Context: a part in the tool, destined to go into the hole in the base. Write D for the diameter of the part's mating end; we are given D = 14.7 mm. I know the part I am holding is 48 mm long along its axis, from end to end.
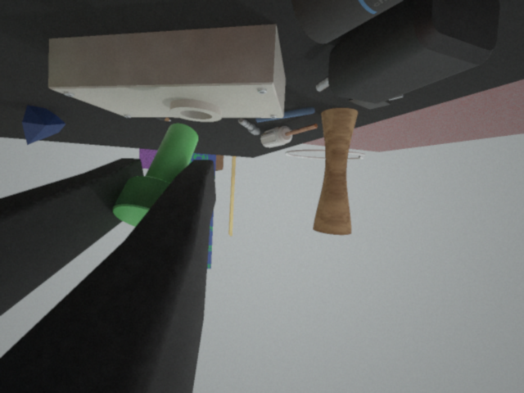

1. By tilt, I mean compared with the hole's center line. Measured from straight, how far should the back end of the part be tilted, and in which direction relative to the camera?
32.4°, away from the camera
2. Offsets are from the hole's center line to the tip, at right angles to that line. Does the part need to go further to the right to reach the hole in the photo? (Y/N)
Y
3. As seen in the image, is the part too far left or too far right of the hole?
Too far left
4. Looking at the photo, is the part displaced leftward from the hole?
Yes
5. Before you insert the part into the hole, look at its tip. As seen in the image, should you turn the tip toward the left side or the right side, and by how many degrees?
The left side, 14.7 degrees
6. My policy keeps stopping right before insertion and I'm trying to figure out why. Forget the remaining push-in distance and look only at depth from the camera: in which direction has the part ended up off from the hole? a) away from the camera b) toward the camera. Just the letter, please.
b
